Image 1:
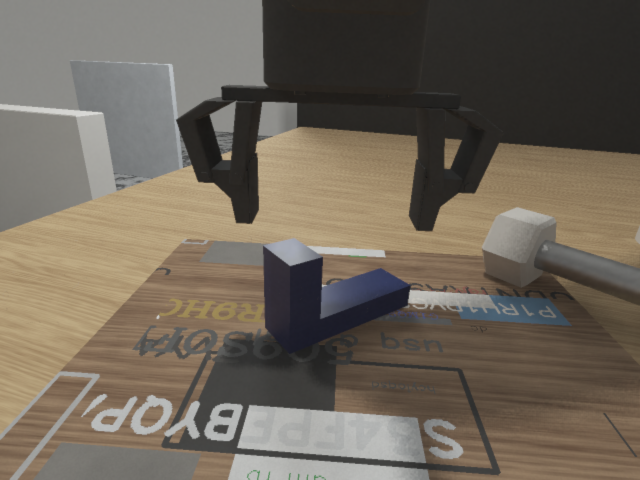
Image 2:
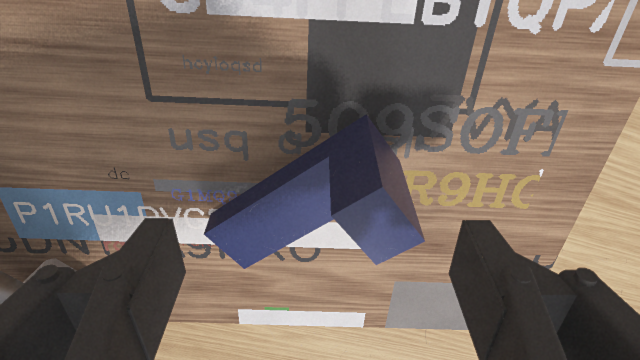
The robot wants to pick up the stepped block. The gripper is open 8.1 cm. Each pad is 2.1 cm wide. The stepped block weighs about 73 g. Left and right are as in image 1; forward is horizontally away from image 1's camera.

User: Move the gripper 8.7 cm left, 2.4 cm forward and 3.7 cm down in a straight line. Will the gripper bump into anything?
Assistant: Yes
